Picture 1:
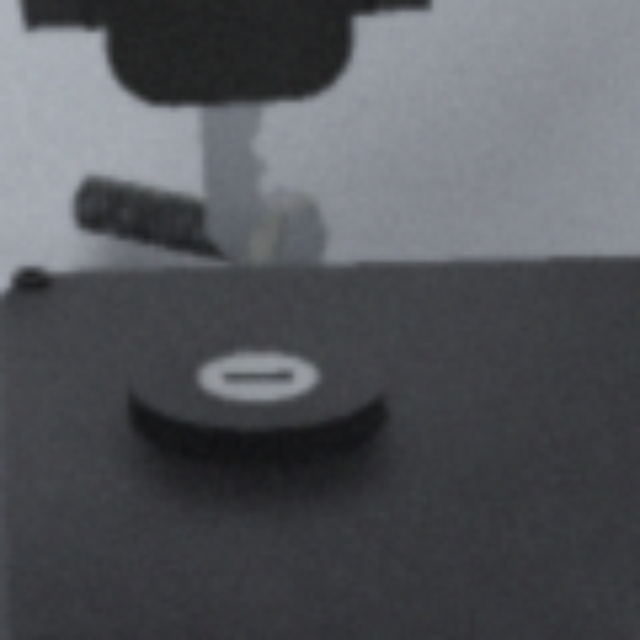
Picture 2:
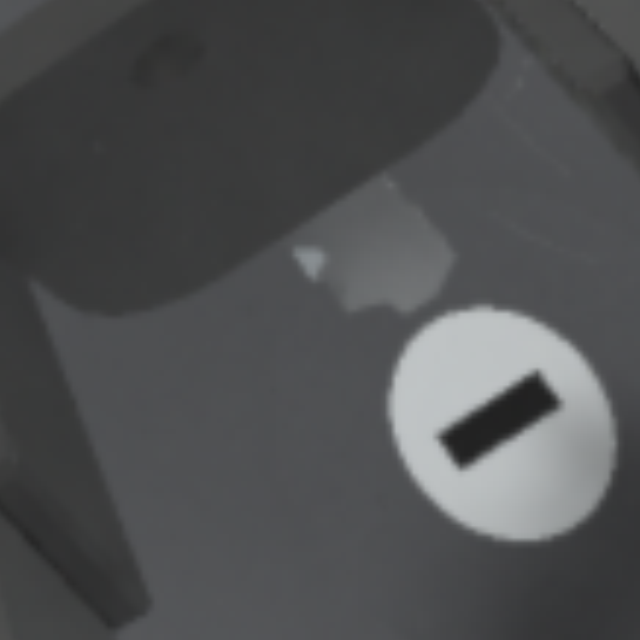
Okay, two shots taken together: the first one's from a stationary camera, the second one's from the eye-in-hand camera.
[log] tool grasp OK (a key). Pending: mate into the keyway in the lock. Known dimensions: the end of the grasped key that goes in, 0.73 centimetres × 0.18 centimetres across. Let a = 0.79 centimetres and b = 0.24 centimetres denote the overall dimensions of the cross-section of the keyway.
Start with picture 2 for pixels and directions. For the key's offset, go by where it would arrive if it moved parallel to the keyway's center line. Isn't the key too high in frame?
Yes
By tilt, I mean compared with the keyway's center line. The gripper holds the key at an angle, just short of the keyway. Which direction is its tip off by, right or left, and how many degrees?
Left, 2 degrees
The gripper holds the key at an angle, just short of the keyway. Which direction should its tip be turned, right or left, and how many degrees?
Right, 2 degrees
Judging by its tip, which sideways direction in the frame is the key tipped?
Left
